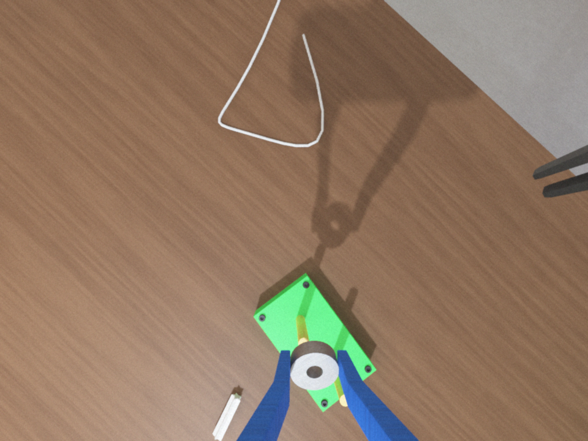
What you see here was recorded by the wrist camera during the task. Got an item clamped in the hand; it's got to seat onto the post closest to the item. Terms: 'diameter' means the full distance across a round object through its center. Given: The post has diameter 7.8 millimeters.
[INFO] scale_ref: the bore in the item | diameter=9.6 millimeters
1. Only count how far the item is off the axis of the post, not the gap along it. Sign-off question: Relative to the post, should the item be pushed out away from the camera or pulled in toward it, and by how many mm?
In toward the camera, 1 mm
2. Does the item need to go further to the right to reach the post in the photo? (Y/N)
N
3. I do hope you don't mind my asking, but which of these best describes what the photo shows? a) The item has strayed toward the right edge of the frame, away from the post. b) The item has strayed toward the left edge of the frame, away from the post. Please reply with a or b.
a
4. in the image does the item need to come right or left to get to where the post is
left
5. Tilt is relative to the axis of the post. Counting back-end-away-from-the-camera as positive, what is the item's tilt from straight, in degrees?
21 degrees
